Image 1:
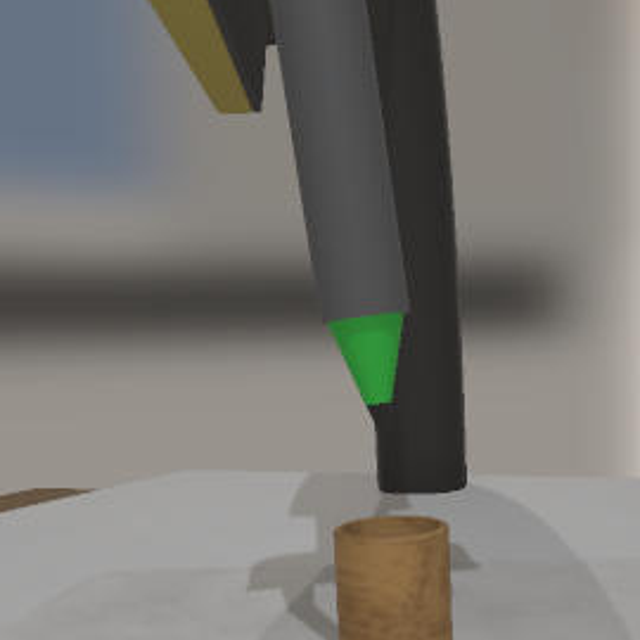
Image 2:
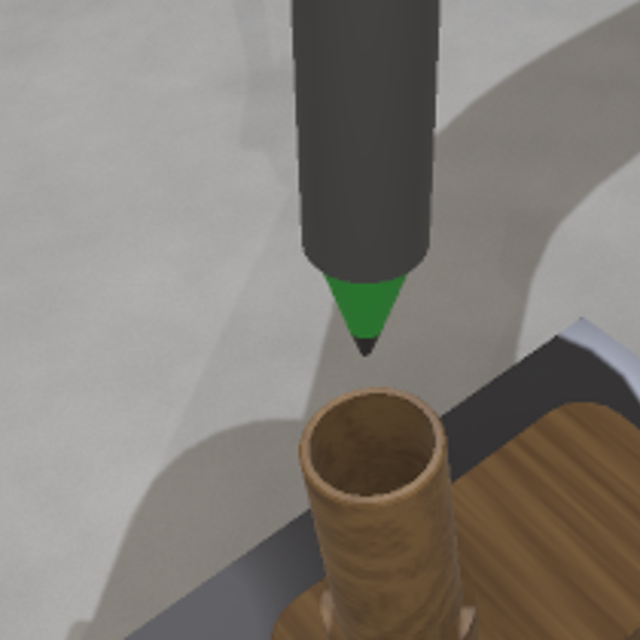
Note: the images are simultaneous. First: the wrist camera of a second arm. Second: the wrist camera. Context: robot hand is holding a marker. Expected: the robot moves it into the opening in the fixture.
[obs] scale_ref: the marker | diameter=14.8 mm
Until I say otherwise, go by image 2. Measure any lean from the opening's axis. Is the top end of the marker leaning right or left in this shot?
Right.
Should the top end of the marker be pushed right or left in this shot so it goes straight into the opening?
Left.
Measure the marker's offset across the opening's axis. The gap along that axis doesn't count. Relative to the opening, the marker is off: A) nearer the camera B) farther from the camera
B
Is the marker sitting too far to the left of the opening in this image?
No
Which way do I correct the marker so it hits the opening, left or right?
left
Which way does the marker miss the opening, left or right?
right
